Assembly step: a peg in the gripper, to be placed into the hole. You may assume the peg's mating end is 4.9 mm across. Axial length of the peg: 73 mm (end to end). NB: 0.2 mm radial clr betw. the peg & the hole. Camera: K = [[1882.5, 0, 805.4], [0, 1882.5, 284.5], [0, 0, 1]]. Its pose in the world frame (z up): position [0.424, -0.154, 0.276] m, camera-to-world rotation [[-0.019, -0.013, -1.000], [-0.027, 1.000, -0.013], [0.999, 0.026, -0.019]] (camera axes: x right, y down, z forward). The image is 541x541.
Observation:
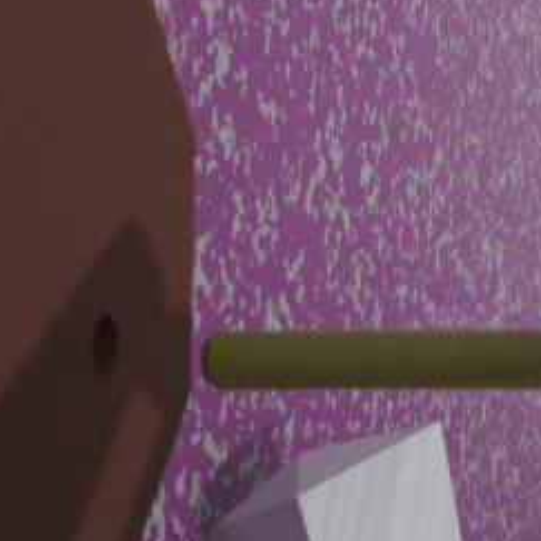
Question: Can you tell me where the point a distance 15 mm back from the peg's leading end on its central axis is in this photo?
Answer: (392, 359)
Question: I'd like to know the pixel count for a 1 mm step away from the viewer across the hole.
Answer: 4.8
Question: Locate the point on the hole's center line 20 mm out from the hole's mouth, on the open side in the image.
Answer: (351, 353)
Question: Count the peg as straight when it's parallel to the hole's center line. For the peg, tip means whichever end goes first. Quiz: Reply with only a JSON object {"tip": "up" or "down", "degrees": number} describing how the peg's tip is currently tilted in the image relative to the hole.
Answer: {"tip": "down", "degrees": 2}
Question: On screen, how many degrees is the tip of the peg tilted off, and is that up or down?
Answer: 2°, down
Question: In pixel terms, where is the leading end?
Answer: (206, 360)
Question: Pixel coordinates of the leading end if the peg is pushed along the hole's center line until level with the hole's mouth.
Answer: (106, 357)
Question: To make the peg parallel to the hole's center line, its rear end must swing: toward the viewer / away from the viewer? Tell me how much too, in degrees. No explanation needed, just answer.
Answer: 2° toward
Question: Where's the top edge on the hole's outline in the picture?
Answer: (107, 314)
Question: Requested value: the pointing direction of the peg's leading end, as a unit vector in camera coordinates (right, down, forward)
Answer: [-1.00, 0.00, -0.01]
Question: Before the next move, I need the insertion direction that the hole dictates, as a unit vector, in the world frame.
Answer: [0.00, 0.00, -1.00]
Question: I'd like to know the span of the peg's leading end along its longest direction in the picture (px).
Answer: 38
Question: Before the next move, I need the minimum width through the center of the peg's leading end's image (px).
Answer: 12
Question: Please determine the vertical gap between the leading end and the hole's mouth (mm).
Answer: 8.2
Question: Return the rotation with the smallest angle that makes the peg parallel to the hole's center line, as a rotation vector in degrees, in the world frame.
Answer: [-2, 2, 0]
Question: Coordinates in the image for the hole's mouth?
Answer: (105, 346)
